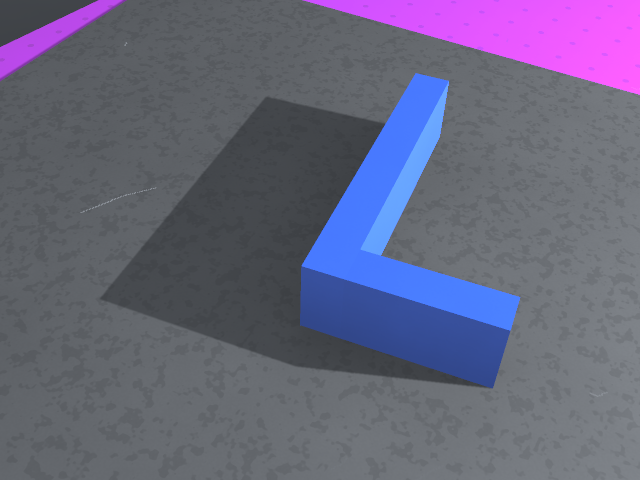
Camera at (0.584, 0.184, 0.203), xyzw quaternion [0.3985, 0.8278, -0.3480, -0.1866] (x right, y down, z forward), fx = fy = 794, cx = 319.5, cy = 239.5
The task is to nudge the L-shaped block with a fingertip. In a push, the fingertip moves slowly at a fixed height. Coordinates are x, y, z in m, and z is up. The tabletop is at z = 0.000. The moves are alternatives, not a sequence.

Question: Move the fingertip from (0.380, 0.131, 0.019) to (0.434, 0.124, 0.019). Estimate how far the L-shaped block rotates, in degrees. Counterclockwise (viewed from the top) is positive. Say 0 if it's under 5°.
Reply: -17

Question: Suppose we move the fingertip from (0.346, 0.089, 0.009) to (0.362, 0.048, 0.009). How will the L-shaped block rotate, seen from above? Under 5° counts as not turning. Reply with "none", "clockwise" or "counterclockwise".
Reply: counterclockwise

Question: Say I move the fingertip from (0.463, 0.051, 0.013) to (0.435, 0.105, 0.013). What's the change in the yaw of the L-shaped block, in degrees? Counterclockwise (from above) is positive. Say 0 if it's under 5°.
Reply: 25

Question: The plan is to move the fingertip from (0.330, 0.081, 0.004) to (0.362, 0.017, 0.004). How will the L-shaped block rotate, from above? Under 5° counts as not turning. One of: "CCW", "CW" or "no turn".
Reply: CCW

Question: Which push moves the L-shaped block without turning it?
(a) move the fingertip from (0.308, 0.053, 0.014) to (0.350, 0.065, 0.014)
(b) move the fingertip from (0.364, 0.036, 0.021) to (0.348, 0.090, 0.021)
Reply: (a)

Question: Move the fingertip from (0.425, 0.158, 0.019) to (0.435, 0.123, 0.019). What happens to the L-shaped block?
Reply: It slides, and turns clockwise by about 10° (seen from above).

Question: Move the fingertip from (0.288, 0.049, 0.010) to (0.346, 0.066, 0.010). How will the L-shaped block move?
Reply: It slides along with almost no turn.

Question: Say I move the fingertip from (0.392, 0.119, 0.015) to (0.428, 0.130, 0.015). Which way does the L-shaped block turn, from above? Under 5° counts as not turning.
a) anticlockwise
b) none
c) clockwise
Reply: c

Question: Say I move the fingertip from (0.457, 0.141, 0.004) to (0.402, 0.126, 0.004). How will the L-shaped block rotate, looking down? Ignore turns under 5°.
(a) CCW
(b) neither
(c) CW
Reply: a

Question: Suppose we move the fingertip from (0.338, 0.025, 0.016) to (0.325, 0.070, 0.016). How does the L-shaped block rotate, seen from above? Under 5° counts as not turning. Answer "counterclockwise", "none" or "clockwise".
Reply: clockwise

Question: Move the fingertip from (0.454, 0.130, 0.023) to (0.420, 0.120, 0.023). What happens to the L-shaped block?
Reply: It slides, and turns counterclockwise by about 10° (seen from above).
